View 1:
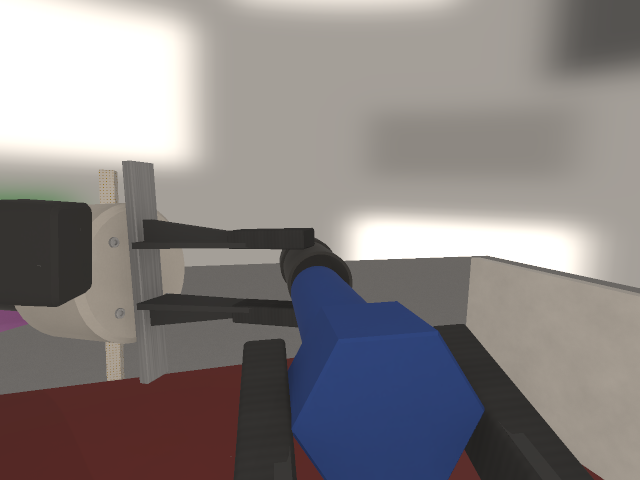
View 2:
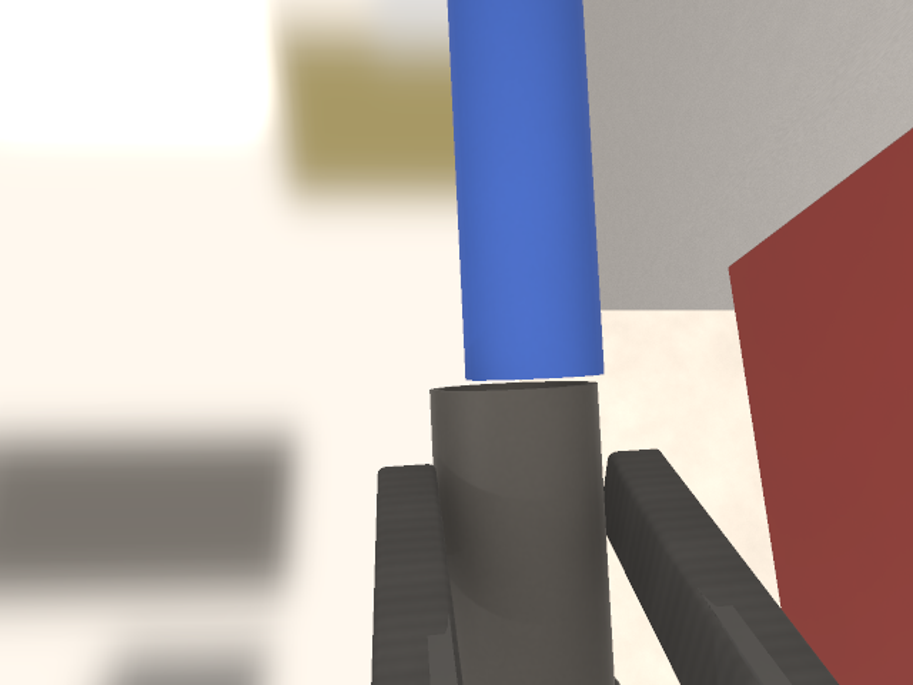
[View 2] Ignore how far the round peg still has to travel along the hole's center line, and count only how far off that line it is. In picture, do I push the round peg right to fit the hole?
No

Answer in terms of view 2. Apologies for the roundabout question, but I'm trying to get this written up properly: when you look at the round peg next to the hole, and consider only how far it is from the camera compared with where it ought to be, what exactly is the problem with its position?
It's too close to the camera
